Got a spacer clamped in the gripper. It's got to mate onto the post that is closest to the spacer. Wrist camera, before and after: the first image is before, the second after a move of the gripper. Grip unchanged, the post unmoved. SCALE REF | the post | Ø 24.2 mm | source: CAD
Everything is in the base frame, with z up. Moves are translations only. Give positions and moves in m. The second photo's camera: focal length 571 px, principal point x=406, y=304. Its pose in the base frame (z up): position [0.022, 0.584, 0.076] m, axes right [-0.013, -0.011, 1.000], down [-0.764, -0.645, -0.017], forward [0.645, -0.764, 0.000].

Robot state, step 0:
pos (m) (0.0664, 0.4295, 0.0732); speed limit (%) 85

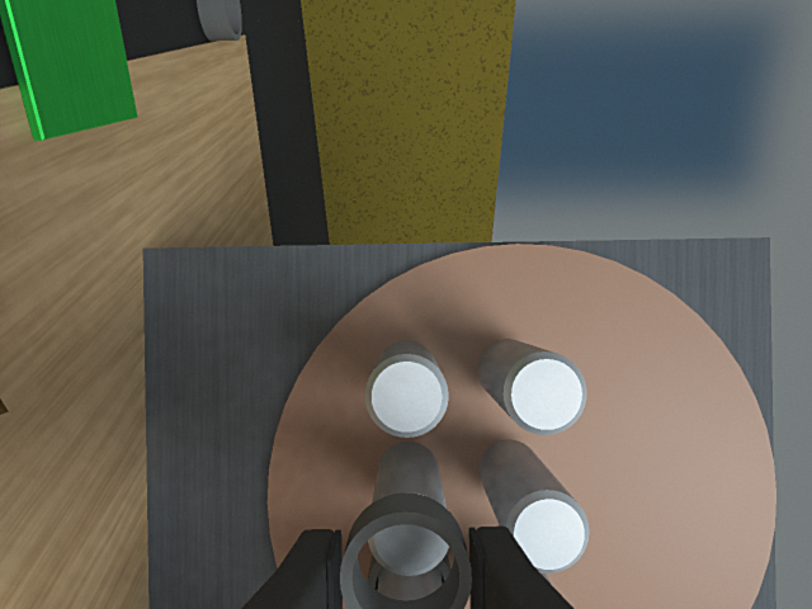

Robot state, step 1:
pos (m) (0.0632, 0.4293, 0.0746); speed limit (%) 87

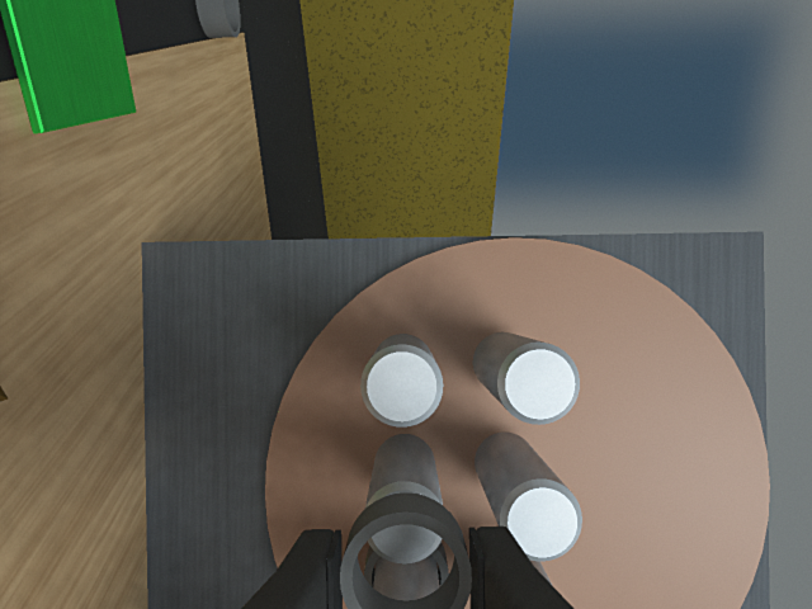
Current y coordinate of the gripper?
0.4293 m

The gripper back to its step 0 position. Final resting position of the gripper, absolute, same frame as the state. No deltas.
(0.0664, 0.4295, 0.0732)

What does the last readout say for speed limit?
87%
